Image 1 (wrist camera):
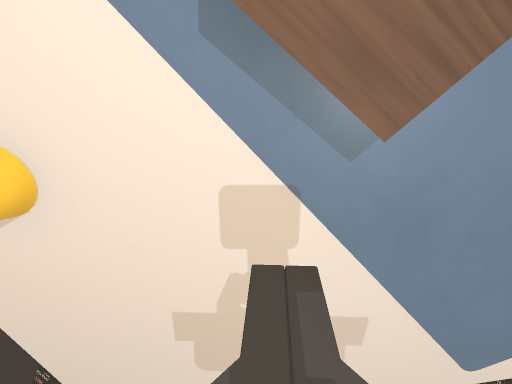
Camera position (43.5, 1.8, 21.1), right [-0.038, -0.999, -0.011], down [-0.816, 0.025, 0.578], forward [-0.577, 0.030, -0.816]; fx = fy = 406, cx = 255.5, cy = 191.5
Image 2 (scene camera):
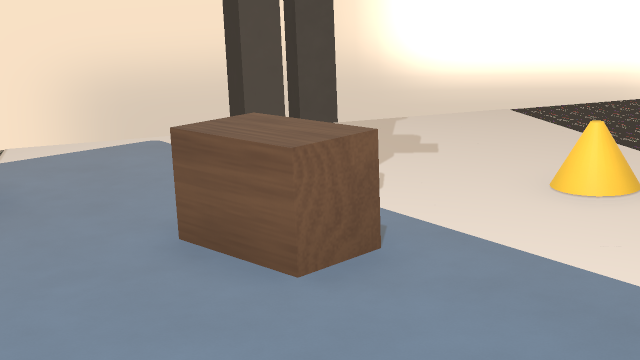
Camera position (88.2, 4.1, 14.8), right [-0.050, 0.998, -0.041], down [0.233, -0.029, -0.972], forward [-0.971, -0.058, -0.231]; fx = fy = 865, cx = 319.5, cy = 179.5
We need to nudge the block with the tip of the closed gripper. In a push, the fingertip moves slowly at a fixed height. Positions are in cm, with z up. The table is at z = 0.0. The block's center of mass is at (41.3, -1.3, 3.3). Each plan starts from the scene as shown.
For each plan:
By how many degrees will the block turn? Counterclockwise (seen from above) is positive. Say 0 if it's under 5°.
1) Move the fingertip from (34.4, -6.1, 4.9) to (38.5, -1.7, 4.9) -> -14
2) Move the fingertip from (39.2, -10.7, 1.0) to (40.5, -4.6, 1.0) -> 0
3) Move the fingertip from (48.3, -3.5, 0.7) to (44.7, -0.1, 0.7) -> 29
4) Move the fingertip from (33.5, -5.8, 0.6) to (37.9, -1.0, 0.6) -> -31
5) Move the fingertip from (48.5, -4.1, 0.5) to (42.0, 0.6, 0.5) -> 43
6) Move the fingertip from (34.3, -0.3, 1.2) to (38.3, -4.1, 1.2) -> 35
